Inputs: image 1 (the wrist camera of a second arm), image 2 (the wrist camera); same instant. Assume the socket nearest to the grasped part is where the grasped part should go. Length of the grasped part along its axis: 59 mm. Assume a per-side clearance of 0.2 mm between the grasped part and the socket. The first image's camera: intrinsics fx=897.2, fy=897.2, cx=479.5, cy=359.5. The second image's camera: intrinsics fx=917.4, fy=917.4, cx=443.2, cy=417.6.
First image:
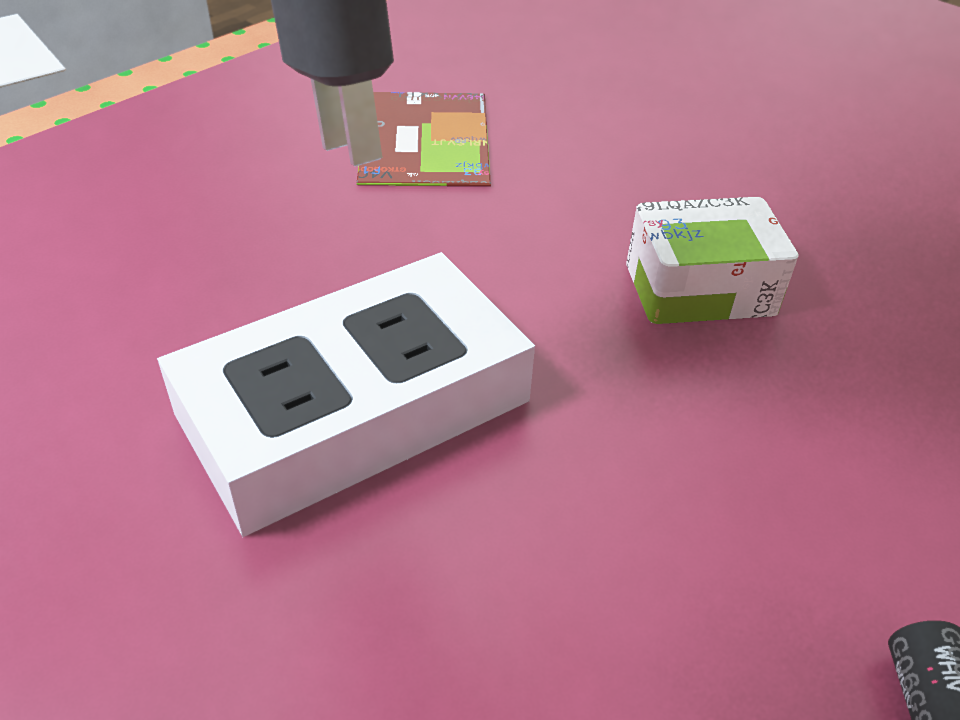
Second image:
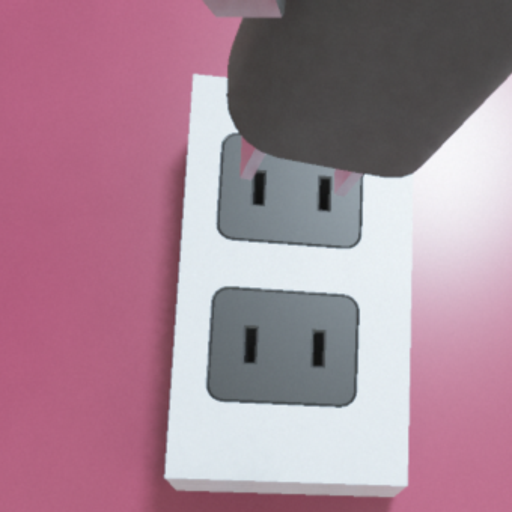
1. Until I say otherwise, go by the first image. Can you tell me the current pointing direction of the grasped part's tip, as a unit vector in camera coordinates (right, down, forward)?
[0.08, 0.84, 0.53]

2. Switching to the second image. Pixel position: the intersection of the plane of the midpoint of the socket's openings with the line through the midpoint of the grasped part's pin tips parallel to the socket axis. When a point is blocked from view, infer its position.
(287, 295)

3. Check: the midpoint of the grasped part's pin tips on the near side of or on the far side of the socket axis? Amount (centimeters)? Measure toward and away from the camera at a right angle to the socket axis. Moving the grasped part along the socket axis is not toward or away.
1.0 cm to the far side

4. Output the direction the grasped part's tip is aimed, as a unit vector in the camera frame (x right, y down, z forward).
[-0.40, 0.15, 0.90]

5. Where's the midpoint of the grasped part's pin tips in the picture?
(293, 166)

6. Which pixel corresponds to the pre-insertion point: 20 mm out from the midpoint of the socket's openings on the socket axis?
(285, 315)

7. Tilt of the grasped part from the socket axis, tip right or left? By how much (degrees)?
13 degrees left

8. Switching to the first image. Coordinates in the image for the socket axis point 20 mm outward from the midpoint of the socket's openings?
(401, 272)

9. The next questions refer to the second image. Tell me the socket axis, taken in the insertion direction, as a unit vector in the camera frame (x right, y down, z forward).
[-0.18, 0.19, 0.97]

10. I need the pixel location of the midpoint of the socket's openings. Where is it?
(284, 346)

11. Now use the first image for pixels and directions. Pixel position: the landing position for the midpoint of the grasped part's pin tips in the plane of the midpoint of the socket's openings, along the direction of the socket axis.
(367, 350)

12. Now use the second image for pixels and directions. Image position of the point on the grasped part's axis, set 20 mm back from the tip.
(338, 97)

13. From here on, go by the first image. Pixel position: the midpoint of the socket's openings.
(404, 335)

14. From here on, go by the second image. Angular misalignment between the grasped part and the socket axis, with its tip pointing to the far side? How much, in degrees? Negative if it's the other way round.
2

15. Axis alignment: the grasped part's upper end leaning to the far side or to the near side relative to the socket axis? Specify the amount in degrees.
2 degrees to the near side

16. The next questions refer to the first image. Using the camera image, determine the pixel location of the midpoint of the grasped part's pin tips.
(352, 154)

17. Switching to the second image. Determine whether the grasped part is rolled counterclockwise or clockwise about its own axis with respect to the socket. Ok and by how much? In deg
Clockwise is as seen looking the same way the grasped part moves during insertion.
1 degree counterclockwise

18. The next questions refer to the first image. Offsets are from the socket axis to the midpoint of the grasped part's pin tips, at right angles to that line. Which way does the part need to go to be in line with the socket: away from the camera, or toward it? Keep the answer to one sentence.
It needs to go away from the camera.

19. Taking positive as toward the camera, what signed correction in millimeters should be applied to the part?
-4 mm
